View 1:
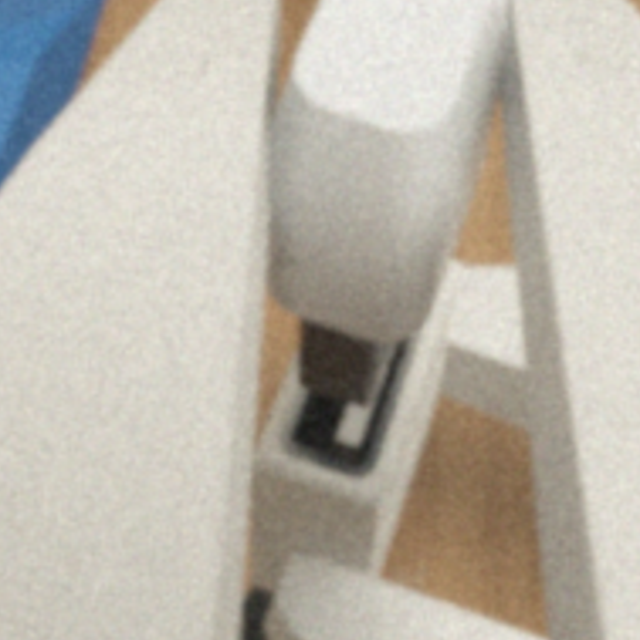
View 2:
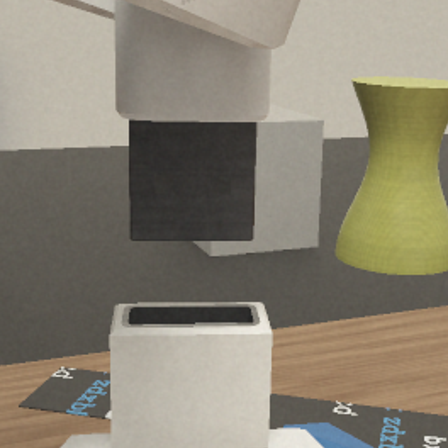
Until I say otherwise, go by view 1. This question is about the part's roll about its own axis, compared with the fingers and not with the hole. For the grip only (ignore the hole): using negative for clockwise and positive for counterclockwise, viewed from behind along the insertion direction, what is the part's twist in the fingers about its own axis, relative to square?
-20°

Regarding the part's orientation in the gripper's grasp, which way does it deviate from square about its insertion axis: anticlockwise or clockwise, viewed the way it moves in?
Clockwise

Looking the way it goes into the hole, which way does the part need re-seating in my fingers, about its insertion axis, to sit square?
Counterclockwise
